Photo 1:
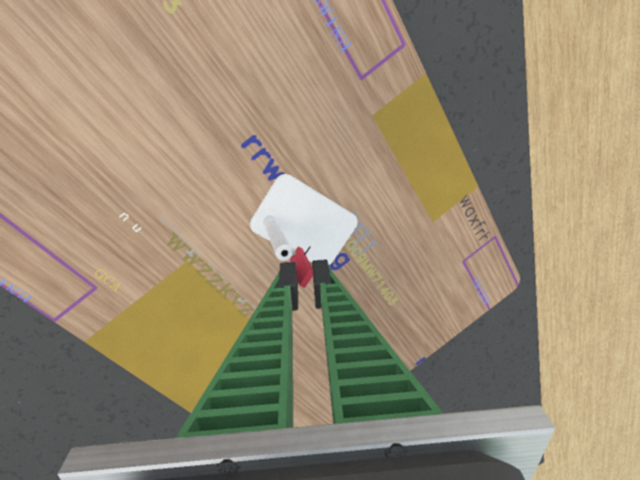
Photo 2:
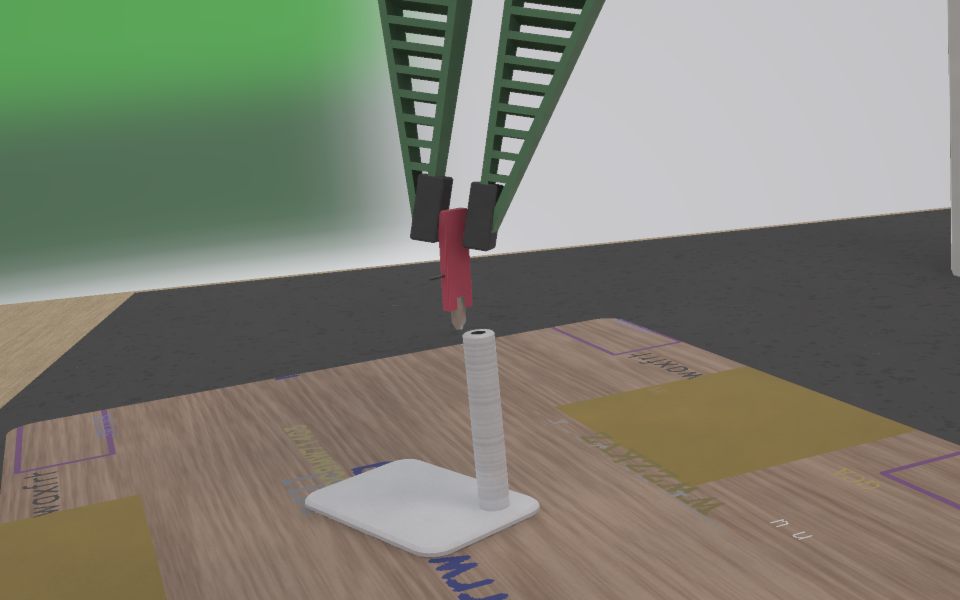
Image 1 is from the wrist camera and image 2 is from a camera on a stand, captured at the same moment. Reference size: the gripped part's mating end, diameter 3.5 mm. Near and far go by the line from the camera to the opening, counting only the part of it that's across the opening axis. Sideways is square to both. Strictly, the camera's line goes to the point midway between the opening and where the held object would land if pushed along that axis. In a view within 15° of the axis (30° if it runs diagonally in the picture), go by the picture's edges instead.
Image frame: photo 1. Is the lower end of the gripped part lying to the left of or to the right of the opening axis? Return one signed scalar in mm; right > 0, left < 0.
5
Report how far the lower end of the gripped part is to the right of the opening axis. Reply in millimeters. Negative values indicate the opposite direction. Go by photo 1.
5
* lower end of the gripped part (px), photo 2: (459, 328)
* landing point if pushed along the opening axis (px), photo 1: (293, 247)
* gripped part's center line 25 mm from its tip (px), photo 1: (305, 274)
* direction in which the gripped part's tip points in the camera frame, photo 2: [0.05, 0.98, 0.21]
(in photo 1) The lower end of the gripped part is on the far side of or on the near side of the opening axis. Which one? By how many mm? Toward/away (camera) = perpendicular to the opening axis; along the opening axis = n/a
near side, 1 mm
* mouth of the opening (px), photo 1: (284, 253)
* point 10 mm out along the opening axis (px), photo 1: (288, 262)
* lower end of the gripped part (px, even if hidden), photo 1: (294, 249)
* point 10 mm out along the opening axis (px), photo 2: (474, 292)
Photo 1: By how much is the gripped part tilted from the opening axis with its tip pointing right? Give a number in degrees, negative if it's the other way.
2
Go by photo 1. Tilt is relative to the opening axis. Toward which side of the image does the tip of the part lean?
Right
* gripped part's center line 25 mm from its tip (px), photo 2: (453, 227)
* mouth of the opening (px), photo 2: (478, 332)
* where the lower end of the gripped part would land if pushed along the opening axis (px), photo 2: (459, 335)
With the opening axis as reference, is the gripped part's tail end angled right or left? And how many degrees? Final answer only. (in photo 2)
right, 2°
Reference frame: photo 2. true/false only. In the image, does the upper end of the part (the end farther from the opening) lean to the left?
false
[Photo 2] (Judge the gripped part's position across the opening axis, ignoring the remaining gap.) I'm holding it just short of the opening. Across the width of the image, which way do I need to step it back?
To the right.
